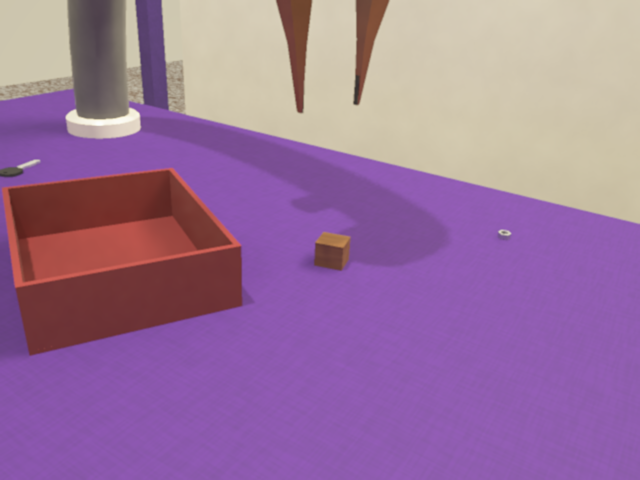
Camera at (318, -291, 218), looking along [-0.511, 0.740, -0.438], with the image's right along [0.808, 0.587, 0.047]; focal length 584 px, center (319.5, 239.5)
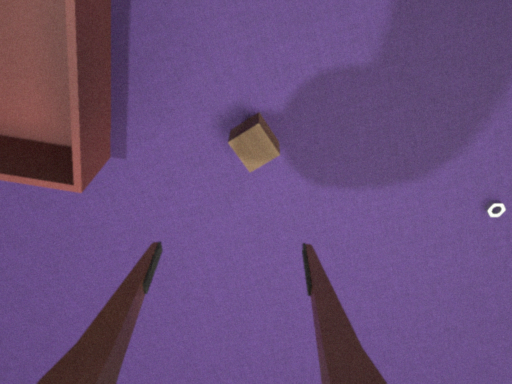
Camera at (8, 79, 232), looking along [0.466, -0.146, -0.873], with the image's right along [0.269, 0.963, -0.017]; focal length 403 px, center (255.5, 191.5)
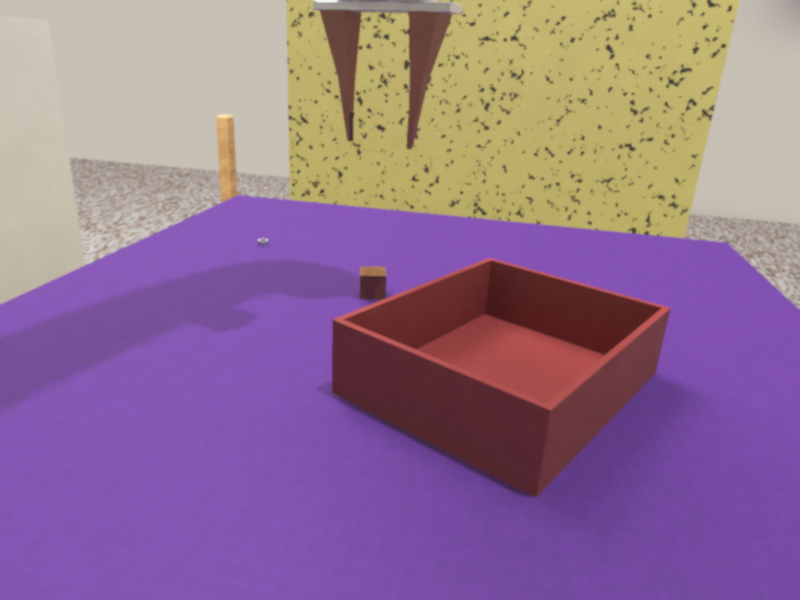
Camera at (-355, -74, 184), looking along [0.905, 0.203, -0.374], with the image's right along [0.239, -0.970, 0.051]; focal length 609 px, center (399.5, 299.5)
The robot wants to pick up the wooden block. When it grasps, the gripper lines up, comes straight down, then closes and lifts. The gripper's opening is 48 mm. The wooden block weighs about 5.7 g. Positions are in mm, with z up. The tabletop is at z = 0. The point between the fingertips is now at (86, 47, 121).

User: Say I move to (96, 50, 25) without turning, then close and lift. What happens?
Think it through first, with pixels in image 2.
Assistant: Open fingertips: (211, 156) and (297, 156)
Their height above the table: 25 mm
Way in: clear.
Between the pads: nothing. They close 5 mm short of it.
Answer: The fingers miss it, and close on air.
